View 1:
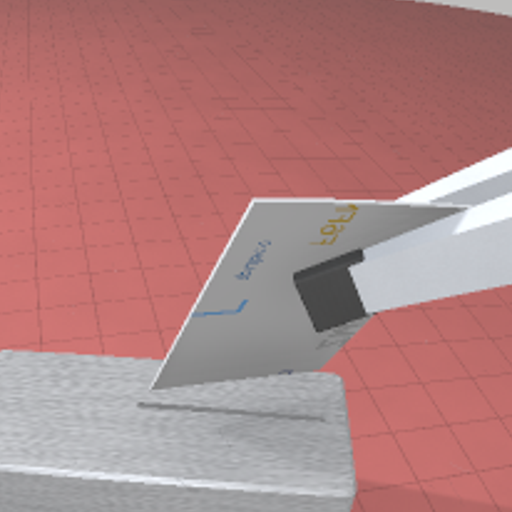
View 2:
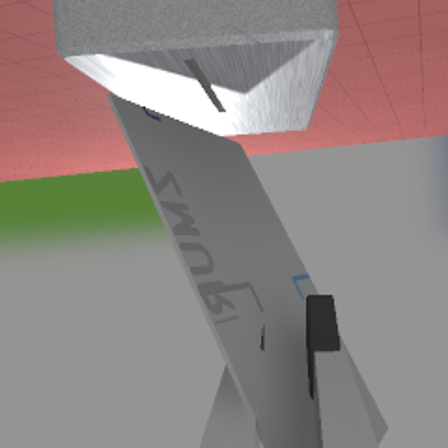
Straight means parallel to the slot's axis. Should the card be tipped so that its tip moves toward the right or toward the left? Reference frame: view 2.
Its tip should move toward the right.

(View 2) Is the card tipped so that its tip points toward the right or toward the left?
Its tip points toward the left.

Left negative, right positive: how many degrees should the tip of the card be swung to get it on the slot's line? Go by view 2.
20°

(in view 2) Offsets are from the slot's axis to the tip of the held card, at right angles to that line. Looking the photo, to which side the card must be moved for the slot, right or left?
Right

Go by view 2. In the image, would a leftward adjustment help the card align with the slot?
No

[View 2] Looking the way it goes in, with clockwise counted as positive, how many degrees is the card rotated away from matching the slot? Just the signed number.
-22

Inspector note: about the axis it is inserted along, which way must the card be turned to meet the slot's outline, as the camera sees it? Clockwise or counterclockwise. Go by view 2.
clockwise

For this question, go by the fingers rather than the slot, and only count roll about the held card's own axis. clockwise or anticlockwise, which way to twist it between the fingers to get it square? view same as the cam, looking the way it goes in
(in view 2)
clockwise

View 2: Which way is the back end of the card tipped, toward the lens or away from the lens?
Toward the lens
